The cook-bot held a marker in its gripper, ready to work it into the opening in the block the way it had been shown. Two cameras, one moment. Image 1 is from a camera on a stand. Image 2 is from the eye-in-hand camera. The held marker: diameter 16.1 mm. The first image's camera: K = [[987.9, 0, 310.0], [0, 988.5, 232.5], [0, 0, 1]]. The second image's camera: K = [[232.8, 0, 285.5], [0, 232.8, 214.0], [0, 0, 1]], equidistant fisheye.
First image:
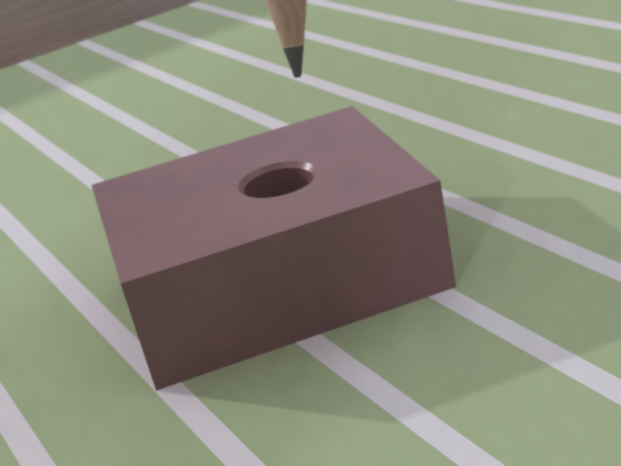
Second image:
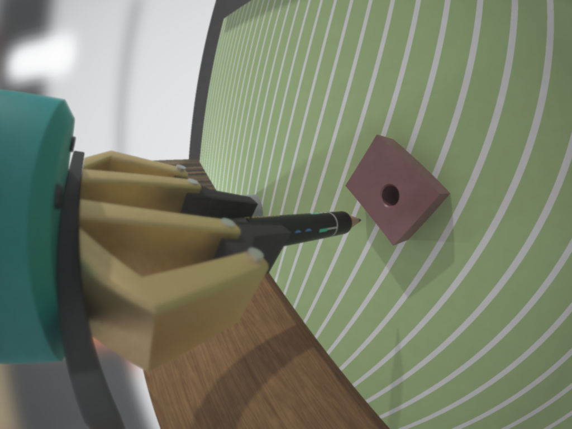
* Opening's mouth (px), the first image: (277, 178)
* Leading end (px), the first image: (297, 77)
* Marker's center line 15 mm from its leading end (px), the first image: (287, 9)
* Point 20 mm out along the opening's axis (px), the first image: (260, 106)
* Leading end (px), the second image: (360, 220)
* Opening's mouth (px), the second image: (389, 195)
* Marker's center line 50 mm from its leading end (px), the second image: (323, 225)
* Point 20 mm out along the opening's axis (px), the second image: (376, 196)
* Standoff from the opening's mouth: 31.1 mm
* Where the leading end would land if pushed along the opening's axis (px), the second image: (381, 216)
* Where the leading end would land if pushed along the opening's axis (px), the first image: (323, 199)
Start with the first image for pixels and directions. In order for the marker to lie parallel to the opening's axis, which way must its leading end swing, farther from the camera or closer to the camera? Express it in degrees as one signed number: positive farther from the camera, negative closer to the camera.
11
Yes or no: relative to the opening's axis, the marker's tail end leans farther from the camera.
Yes
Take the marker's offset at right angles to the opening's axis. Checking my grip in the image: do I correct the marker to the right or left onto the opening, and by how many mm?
Left, 10.0 mm
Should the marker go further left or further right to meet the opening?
left
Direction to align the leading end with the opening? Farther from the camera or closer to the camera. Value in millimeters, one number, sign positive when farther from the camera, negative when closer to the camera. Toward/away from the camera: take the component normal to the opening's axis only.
17.7
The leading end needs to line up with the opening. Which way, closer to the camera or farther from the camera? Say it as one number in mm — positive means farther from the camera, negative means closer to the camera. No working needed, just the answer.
17.7
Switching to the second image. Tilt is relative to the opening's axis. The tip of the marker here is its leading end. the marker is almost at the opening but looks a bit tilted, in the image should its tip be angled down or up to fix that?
its tip should be angled up.
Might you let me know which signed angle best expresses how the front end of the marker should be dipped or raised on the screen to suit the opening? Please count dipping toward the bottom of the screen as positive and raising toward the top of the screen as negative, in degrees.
-2°
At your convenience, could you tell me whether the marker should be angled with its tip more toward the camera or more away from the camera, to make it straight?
Toward
